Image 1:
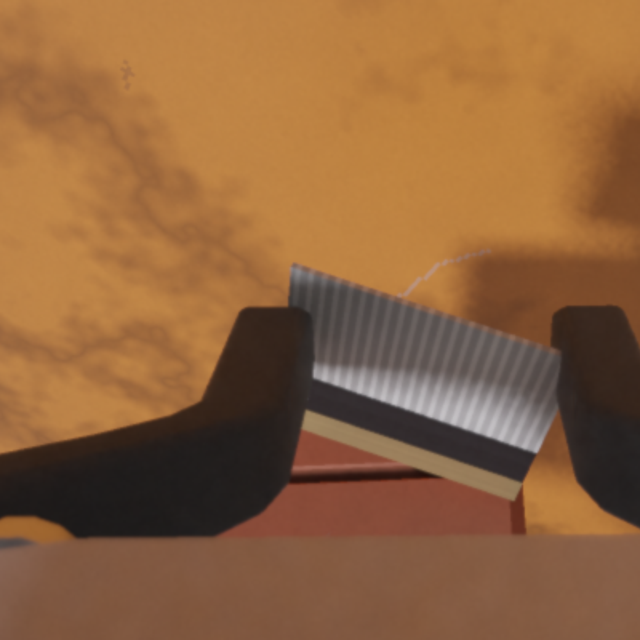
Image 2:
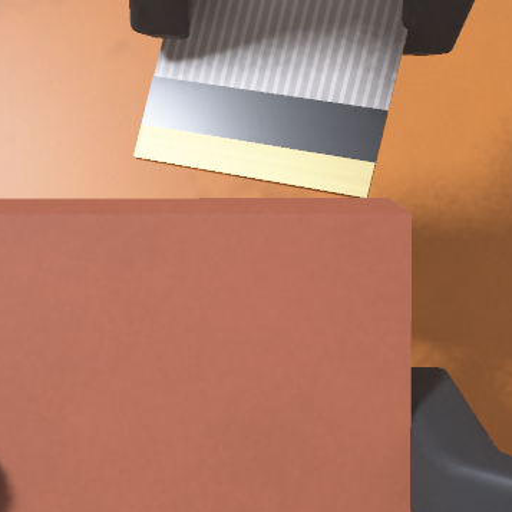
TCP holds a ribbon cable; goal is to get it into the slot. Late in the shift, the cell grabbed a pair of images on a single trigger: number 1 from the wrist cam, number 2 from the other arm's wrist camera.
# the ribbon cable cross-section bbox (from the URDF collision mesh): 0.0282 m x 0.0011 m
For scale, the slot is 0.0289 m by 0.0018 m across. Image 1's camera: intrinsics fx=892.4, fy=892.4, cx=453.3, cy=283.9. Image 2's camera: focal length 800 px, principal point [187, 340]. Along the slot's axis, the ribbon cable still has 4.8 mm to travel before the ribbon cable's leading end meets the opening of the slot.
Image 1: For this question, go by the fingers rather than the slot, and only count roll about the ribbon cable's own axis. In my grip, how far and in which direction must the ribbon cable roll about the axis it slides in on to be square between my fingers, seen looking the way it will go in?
16° counterclockwise
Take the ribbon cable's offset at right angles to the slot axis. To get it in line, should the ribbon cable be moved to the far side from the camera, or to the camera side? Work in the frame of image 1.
To the far side from the camera, 1.8 mm.
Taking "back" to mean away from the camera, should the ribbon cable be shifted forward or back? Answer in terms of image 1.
back
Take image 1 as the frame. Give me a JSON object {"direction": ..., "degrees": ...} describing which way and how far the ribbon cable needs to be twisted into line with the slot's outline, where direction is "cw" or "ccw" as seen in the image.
{"direction": "ccw", "degrees": 16}
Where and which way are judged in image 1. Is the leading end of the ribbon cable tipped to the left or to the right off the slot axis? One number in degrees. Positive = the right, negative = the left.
-14
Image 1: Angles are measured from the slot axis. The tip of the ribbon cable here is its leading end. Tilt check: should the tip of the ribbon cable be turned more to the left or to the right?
right
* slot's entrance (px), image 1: [362, 472]
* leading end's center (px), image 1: [396, 456]
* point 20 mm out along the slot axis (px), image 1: [336, 377]
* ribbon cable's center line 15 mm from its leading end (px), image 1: [417, 379]
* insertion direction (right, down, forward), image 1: [0.05, 0.64, 0.76]
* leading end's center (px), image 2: [246, 177]
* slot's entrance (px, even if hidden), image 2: [206, 219]
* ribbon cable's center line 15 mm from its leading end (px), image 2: [276, 52]
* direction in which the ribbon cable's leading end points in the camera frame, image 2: [-0.24, 0.97, 0.00]
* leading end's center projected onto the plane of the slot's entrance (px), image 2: [246, 219]
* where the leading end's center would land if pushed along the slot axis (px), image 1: [400, 477]
